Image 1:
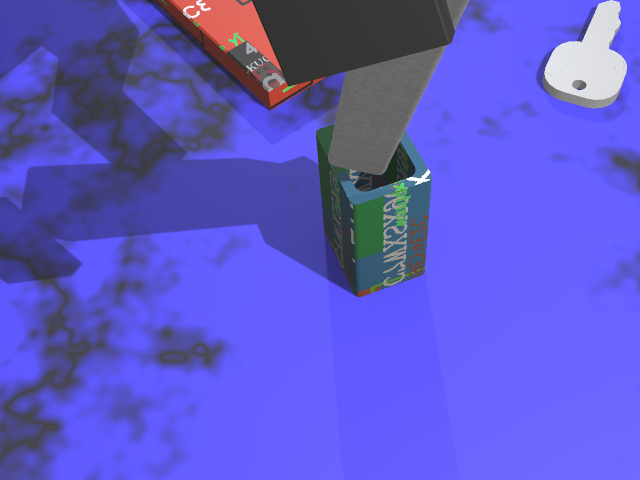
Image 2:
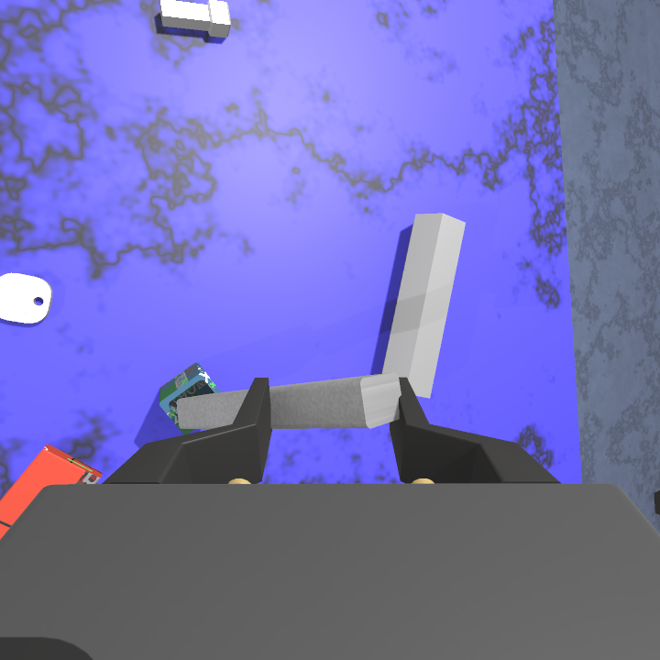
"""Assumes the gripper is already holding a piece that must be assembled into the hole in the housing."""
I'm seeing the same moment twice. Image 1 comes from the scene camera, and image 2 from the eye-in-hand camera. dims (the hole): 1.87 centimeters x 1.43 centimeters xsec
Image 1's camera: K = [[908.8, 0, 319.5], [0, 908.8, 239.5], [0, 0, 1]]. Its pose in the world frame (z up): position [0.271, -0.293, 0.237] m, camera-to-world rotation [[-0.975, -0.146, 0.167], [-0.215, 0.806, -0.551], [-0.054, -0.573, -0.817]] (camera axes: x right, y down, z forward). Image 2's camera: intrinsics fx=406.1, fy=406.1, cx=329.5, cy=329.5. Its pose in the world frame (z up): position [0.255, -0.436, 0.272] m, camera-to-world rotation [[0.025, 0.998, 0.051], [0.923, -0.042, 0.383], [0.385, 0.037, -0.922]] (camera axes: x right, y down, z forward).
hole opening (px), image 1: (372, 154)
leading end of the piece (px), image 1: (363, 132)
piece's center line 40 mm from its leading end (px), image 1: (383, 69)
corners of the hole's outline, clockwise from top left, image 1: (327, 134), (385, 116), (419, 174), (358, 194)
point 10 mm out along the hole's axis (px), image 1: (372, 123)
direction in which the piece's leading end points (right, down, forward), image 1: [-0.04, 0.16, 0.99]
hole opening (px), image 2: (194, 403)
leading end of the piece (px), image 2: (196, 410)
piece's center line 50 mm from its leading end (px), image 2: (267, 406)
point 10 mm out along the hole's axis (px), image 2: (196, 407)
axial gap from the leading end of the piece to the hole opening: 7.1 mm
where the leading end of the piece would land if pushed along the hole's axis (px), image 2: (195, 407)
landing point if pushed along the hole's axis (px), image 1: (363, 153)
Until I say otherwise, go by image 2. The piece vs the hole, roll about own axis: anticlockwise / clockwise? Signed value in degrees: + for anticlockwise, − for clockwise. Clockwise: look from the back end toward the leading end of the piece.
-32
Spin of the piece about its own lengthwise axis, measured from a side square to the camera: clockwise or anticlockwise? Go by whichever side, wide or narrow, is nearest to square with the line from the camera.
anticlockwise
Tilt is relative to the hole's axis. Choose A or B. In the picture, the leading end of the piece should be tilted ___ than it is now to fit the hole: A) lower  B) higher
B
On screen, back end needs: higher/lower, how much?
Lower, 11°
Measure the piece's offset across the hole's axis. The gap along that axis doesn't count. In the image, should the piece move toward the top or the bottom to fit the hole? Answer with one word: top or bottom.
top
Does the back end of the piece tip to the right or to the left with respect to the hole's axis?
right
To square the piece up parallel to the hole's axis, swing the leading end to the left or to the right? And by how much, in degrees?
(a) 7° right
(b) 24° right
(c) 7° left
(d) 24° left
b
